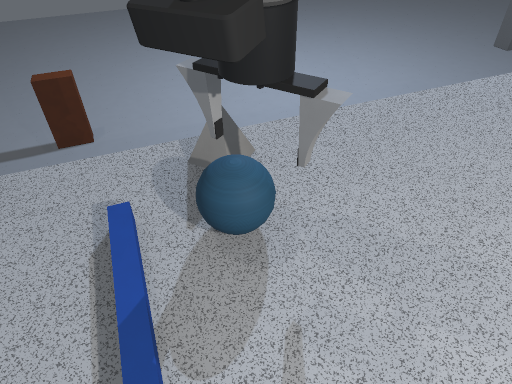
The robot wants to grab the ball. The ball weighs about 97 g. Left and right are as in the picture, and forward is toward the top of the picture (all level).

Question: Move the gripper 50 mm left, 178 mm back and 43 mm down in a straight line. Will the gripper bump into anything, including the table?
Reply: Yes.
